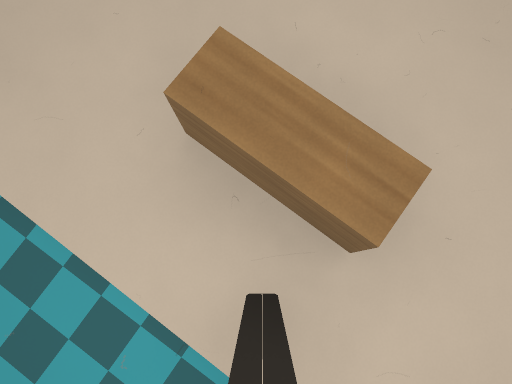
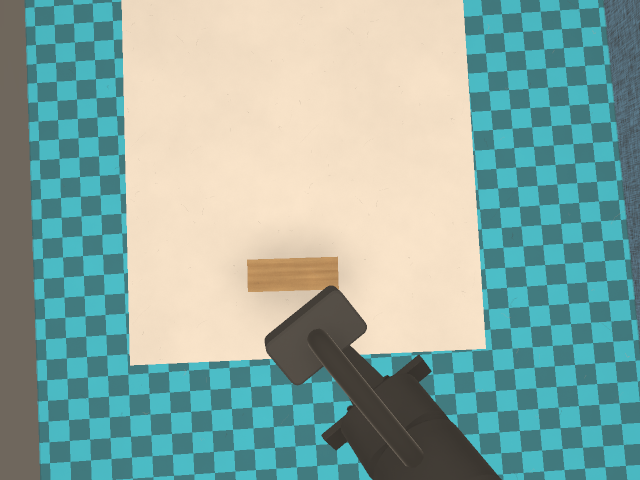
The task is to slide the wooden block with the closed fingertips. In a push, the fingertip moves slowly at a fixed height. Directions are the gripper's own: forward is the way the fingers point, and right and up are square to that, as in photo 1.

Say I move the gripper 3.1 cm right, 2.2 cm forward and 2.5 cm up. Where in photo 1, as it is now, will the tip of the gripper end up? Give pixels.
(349, 200)

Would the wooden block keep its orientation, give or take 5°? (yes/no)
no
